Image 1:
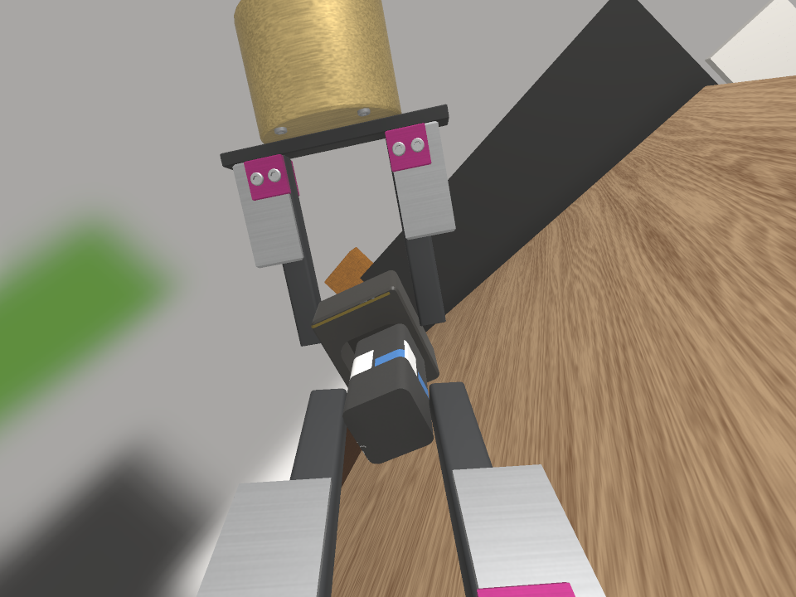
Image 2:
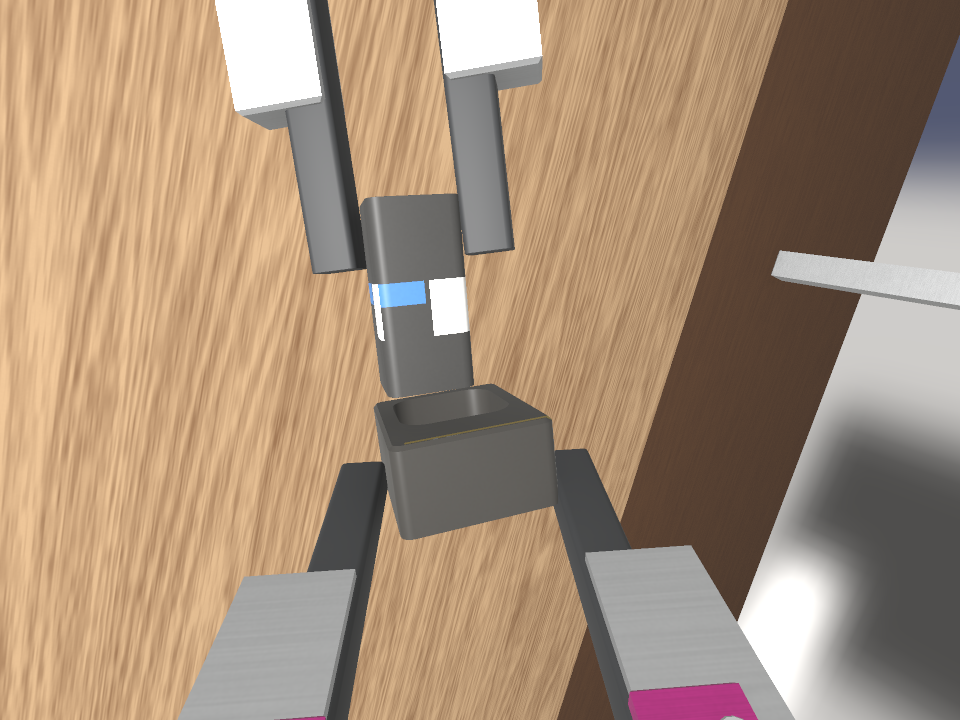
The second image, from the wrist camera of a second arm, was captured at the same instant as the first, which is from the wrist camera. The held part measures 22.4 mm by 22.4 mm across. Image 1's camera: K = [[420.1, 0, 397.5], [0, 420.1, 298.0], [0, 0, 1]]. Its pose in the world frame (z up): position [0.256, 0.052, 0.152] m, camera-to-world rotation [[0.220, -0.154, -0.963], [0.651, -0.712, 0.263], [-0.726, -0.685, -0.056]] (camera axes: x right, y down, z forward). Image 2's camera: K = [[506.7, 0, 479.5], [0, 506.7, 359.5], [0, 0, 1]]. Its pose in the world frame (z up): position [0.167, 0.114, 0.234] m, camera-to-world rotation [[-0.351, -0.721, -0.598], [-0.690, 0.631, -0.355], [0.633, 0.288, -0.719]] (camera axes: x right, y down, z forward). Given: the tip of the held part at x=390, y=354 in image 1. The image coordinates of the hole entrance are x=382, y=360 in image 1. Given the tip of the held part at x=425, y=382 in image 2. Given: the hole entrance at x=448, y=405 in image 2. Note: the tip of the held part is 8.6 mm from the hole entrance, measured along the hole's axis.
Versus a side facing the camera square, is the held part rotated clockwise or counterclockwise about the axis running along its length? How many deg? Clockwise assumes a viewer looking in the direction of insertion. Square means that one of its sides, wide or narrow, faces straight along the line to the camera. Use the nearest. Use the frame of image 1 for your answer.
counterclockwise, 28°

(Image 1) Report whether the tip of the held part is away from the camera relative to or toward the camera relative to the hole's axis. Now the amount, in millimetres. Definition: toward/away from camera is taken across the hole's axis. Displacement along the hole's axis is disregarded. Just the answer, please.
toward, 7.9 mm

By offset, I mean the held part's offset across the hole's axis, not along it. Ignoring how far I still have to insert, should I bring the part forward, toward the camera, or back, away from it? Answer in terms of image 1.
I should bring it back.

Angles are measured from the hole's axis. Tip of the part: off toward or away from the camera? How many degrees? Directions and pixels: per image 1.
Away, 2°

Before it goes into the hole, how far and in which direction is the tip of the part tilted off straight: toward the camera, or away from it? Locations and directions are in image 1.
2° away from the camera

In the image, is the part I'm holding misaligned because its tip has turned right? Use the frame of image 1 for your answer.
Yes

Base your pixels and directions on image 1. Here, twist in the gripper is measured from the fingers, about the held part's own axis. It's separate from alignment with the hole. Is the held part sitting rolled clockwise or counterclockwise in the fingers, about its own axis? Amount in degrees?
counterclockwise, 24°

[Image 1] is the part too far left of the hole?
no

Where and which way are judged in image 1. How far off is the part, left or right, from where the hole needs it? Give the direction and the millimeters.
3.6 mm right
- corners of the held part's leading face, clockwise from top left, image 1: x=353, y=343, x=403, y=321, x=426, y=365, x=378, y=386
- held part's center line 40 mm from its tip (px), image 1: x=388, y=413
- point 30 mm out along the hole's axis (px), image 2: x=435, y=300
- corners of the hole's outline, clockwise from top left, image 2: x=389, y=402, x=483, y=386, x=516, y=407, x=402, y=428
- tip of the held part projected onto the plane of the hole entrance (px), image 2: x=429, y=413
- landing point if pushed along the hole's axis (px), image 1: x=390, y=344

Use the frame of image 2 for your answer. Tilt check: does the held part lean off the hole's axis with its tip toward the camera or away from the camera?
away

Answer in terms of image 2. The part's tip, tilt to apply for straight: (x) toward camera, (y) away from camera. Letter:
x
